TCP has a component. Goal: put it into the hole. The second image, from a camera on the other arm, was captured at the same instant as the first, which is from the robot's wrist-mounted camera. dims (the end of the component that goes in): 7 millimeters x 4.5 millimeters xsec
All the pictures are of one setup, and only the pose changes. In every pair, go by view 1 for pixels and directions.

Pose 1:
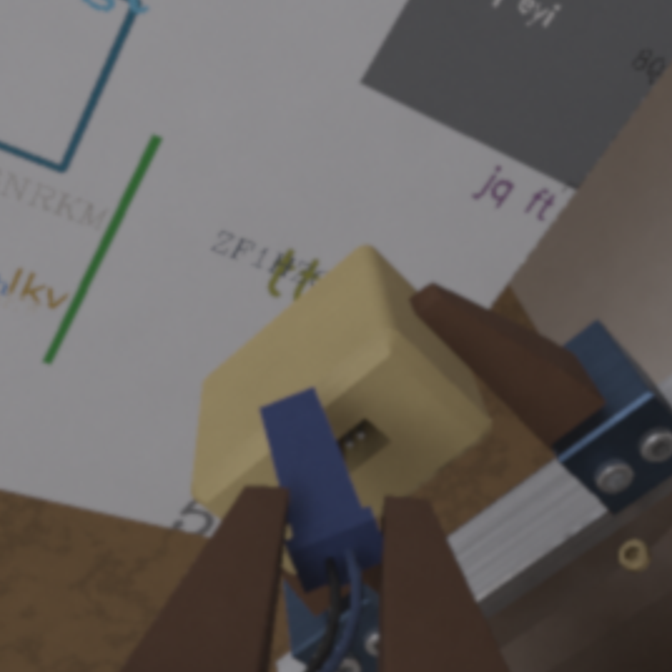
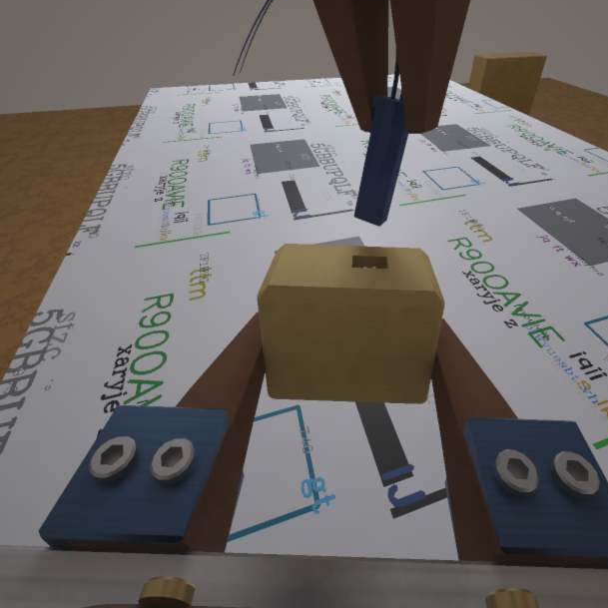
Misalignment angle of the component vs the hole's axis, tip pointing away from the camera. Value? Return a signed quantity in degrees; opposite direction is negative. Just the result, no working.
4

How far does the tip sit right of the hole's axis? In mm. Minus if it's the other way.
-7

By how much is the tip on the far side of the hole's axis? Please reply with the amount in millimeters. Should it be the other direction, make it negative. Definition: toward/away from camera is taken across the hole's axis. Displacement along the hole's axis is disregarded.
-10

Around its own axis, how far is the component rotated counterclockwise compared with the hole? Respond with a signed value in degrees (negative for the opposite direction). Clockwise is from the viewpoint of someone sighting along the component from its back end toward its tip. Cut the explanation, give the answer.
-25

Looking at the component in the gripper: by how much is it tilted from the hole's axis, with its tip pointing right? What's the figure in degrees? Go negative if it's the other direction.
-8
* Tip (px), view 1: (292, 410)
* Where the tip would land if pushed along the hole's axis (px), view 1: (291, 389)
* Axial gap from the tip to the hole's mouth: 5 mm

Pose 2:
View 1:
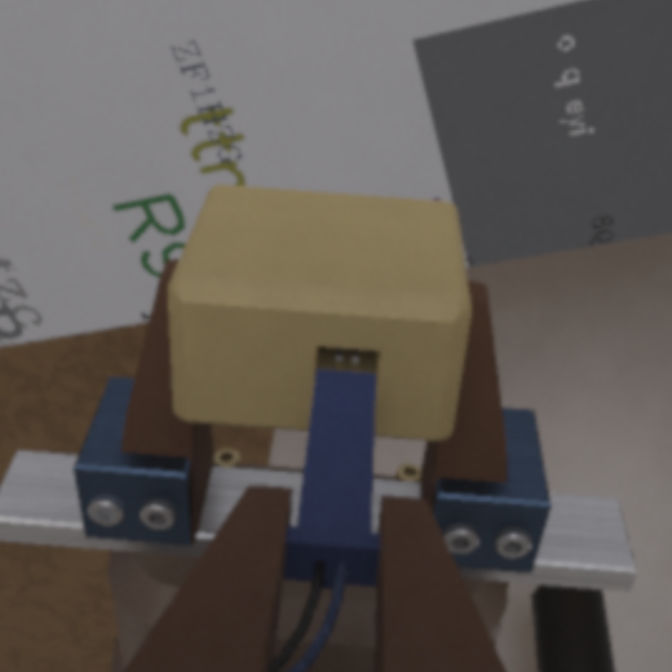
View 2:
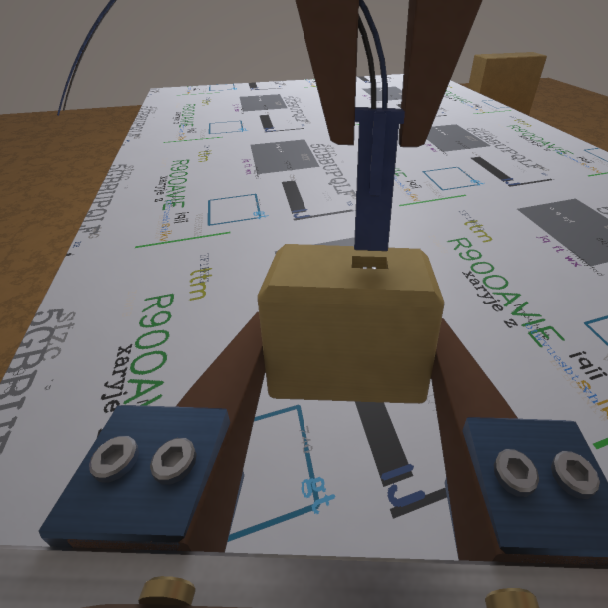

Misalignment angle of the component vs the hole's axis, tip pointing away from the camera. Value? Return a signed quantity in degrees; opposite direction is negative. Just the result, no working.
0

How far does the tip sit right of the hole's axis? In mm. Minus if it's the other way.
0

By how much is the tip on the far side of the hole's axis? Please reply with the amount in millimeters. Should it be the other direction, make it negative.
0

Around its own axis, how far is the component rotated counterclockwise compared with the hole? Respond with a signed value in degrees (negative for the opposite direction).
0

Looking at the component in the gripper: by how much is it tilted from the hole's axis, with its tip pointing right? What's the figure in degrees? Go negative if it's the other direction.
0
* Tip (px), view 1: (345, 385)
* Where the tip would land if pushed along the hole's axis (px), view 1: (346, 366)
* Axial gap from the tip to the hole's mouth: 4 mm

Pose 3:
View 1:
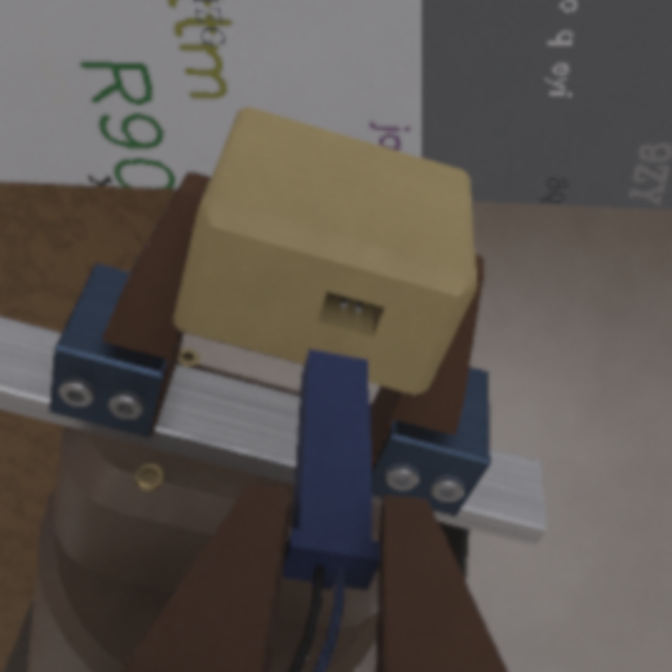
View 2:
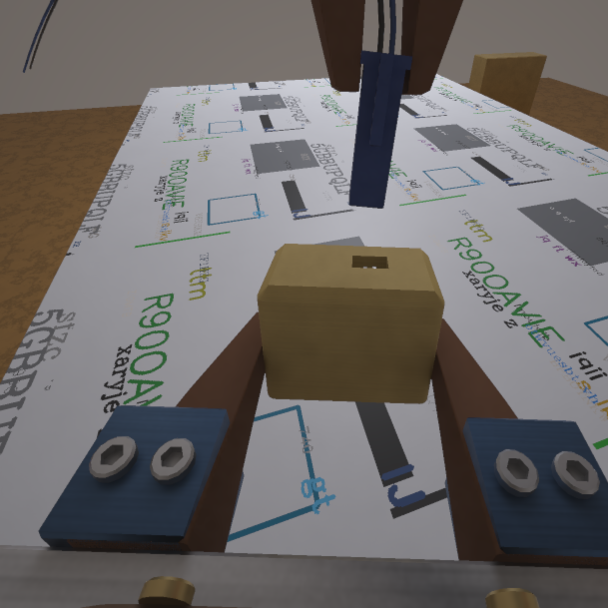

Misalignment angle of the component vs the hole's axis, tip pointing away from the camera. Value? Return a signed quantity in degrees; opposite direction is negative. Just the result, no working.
-1

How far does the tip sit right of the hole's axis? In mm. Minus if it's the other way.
-1

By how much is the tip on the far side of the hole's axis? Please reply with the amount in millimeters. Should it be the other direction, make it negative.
-2

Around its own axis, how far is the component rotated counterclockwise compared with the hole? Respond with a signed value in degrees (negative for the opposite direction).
2

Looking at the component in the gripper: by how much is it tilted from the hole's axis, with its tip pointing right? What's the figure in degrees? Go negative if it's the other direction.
-4
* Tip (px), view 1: (334, 366)
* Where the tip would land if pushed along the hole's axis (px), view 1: (342, 300)
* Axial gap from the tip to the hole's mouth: 13 mm

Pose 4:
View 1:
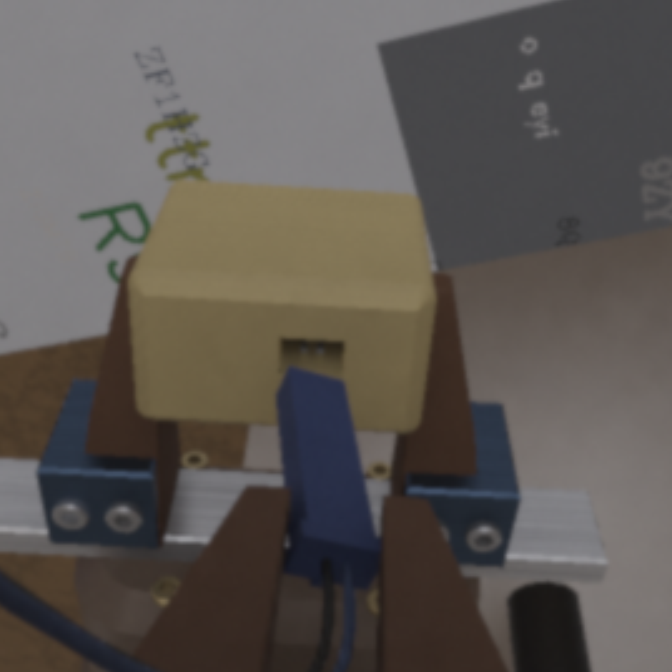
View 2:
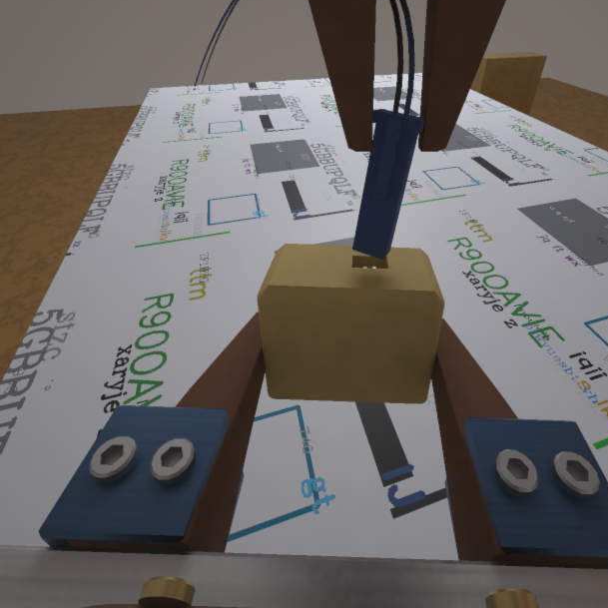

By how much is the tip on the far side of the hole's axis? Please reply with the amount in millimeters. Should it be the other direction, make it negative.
2

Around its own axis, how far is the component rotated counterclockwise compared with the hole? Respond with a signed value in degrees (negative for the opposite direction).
-19

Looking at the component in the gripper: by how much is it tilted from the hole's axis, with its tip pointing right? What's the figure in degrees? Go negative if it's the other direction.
-8
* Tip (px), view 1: (309, 386)
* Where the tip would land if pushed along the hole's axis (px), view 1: (310, 369)
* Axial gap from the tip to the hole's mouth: 4 mm

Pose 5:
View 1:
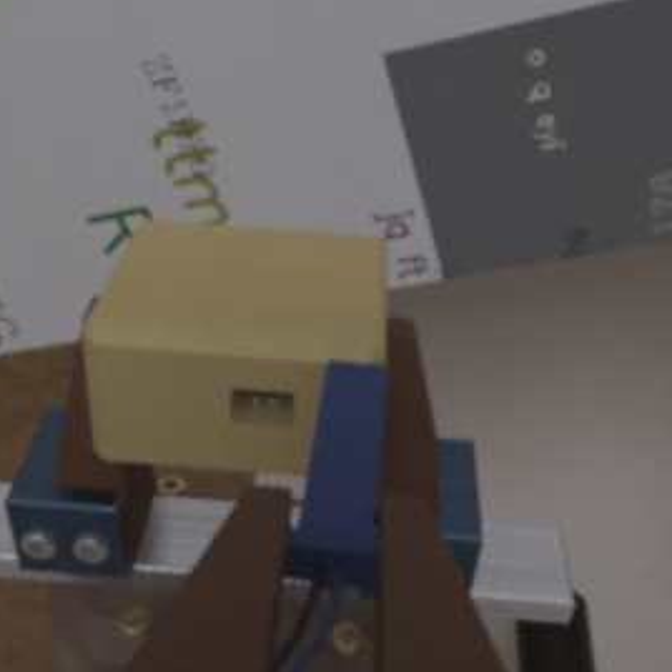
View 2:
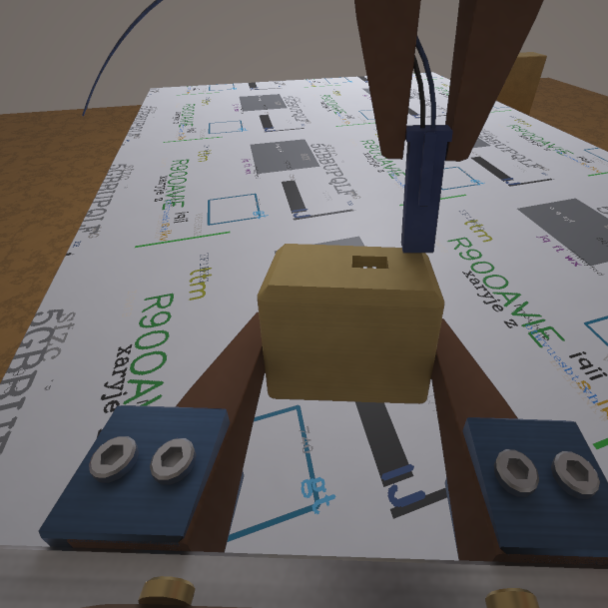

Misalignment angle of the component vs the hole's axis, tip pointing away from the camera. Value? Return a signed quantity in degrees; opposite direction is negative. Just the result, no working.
-4

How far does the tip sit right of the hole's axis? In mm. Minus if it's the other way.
11

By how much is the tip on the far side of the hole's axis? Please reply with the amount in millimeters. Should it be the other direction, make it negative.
-7

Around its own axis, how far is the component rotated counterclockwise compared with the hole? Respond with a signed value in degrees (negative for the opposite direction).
0

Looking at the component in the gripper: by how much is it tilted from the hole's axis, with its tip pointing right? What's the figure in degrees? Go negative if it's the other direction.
2
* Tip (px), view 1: (356, 375)
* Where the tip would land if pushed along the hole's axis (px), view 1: (356, 373)
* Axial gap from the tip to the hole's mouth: 0 mm
